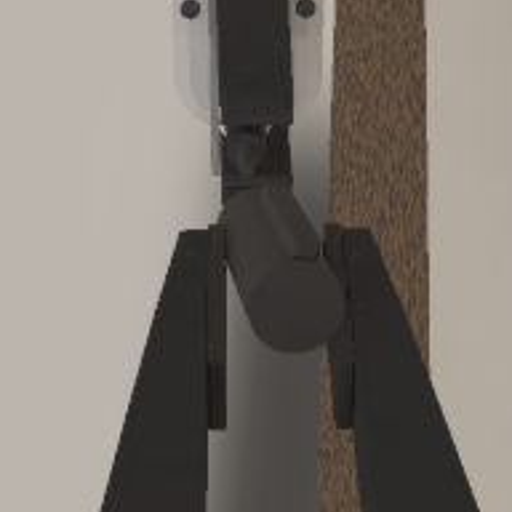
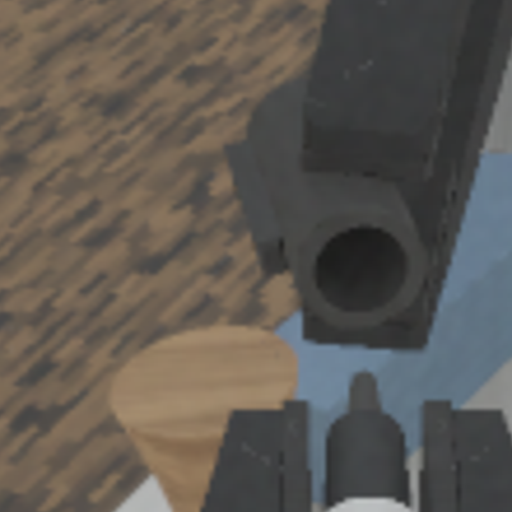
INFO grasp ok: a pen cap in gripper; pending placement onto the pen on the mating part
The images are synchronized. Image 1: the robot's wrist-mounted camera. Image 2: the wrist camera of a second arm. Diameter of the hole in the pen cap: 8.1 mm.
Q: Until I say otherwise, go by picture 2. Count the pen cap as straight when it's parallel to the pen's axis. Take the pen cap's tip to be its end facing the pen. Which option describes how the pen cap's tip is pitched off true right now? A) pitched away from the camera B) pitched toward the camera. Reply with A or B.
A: B

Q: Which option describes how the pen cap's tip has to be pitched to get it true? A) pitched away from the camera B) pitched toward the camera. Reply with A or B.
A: A

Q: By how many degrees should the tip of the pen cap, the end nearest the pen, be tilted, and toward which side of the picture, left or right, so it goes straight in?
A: 9° to the left

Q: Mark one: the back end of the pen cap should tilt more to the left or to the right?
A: right

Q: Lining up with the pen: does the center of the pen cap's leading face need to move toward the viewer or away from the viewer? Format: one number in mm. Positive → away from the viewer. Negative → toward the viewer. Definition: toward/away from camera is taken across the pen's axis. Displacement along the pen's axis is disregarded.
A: -1

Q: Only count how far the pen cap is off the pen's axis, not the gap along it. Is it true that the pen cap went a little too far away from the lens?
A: Yes
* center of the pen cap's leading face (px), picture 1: (257,227)
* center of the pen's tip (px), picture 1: (246,171)
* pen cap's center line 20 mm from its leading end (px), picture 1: (280,275)
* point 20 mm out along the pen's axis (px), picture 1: (248,231)
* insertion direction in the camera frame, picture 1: [-0.01, -0.42, 0.91]
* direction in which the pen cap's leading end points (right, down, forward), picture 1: [-0.14, -0.27, 0.95]
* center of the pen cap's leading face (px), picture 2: (361,269)
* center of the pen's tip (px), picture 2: (363,381)
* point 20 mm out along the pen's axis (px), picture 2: (358,245)
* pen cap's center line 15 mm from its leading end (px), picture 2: (332,200)
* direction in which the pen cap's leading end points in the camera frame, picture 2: [0.16, 0.44, -0.88]
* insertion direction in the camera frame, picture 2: [0.01, 0.56, -0.83]
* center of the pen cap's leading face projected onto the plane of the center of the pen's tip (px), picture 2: (365,394)
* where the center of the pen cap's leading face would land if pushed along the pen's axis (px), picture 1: (254,172)

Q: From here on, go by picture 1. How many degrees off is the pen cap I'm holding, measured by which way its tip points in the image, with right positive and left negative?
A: -8°

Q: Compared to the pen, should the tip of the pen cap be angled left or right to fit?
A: Right.
